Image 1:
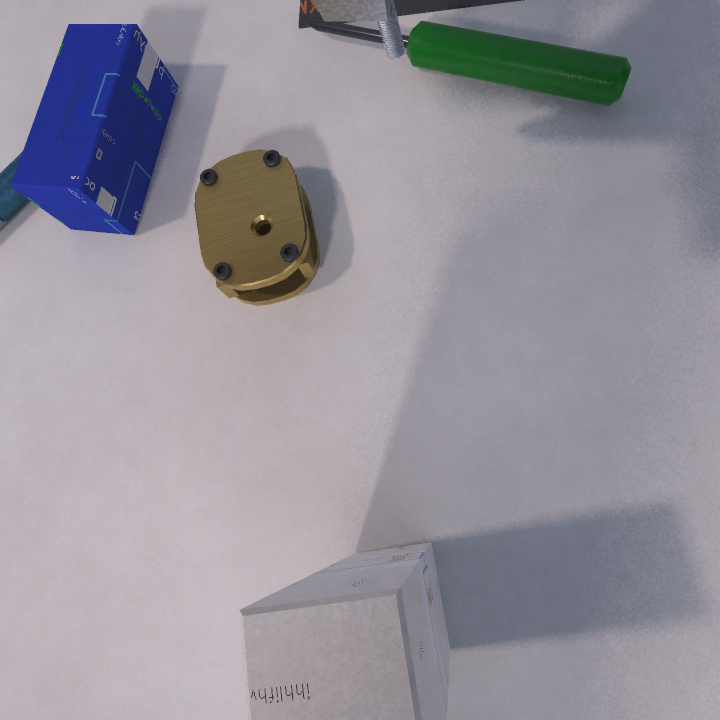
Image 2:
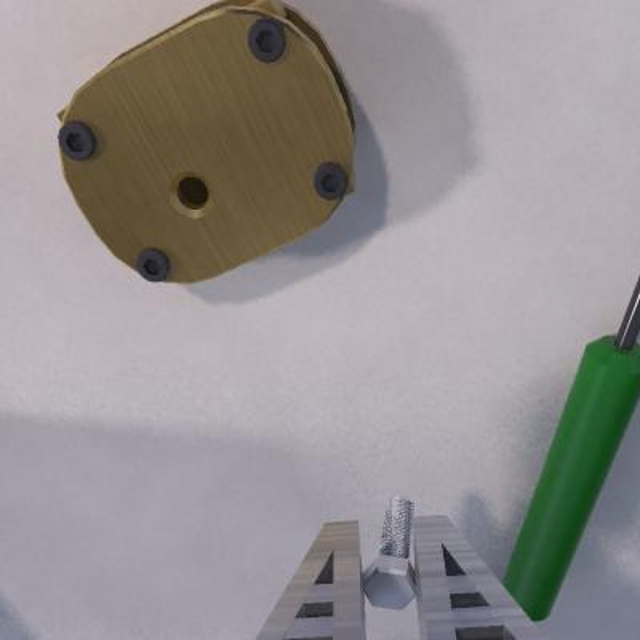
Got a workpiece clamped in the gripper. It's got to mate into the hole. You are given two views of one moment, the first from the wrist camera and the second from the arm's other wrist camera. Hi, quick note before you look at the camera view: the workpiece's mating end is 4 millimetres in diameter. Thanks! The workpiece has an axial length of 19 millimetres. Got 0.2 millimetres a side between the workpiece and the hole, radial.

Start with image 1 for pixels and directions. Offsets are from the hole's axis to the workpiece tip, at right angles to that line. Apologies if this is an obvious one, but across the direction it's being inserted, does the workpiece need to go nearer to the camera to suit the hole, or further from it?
nearer
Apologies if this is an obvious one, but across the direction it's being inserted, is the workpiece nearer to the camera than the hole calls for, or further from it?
further
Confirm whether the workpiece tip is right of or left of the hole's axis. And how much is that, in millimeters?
43 mm right
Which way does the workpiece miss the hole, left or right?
right
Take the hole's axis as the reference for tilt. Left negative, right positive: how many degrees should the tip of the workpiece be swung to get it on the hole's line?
-6°
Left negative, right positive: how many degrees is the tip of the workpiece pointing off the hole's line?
6°
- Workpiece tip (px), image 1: (395, 52)
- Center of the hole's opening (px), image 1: (261, 225)
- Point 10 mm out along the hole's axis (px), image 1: (247, 205)
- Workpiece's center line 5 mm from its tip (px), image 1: (391, 34)
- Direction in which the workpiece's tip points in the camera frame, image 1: [0.25, 0.17, 0.95]
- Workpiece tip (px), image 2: (400, 507)
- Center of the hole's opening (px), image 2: (191, 195)
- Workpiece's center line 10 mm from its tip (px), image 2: (395, 548)
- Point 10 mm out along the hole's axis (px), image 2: (179, 218)
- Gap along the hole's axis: 28 mm
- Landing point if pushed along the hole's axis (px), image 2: (396, 407)
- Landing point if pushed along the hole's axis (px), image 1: (407, 138)
